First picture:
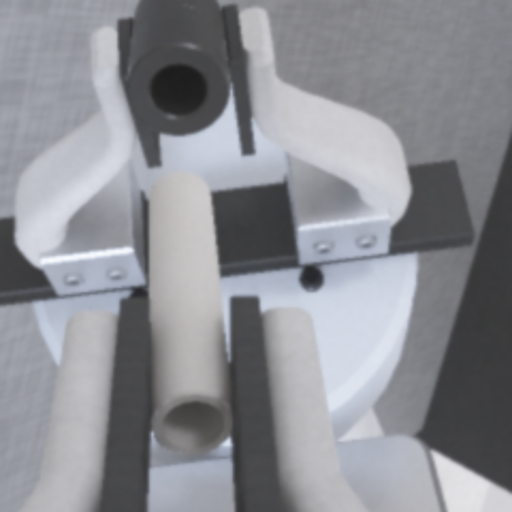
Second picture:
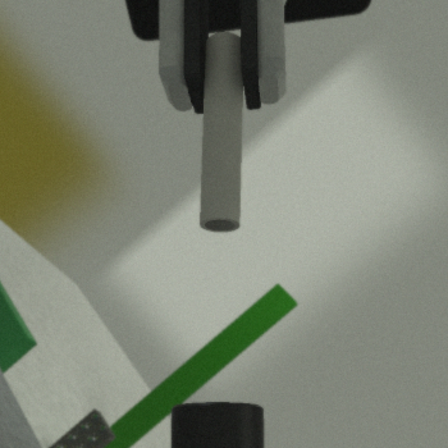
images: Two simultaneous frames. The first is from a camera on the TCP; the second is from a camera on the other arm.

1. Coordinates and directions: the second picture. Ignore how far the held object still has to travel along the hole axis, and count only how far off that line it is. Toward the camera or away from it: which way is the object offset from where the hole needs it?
Away

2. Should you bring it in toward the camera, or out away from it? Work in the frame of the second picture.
In toward the camera

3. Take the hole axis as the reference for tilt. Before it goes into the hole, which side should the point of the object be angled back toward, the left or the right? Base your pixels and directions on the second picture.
It should be angled back toward the right.

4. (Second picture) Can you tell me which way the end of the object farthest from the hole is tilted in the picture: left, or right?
Right
